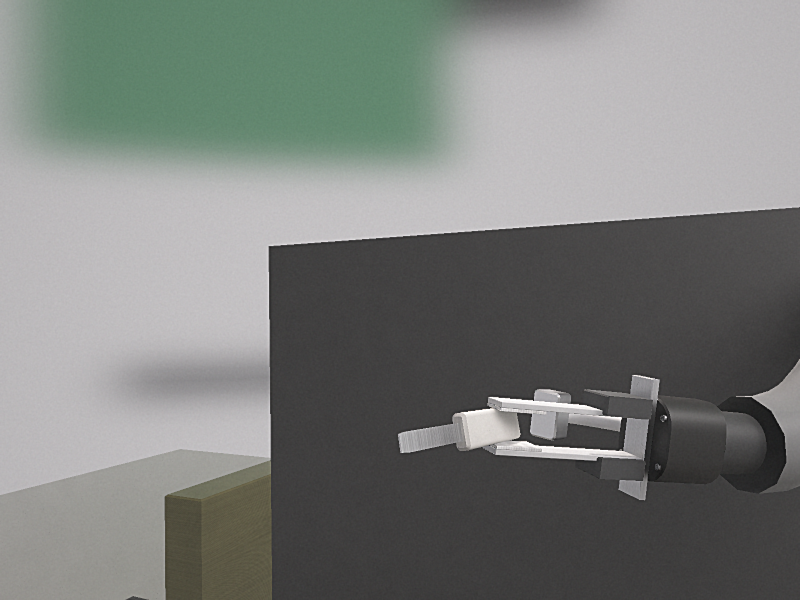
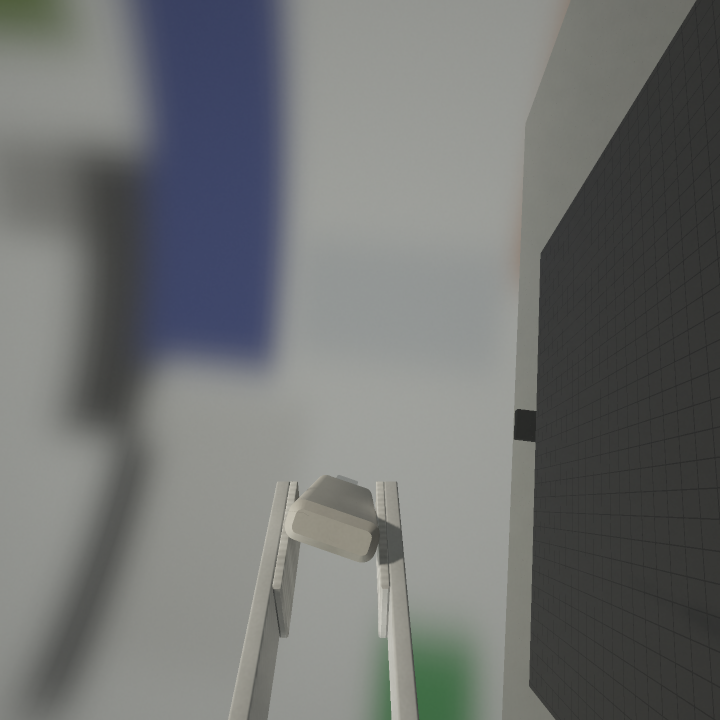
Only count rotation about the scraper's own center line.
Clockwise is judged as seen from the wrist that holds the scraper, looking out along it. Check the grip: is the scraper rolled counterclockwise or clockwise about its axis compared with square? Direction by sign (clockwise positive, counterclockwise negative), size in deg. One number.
18

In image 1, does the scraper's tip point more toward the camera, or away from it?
Toward

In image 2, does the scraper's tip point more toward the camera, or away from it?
Away

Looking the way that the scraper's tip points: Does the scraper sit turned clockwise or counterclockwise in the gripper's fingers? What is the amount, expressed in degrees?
Clockwise, 18°

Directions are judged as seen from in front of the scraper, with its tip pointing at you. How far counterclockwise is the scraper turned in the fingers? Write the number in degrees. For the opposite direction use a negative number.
18
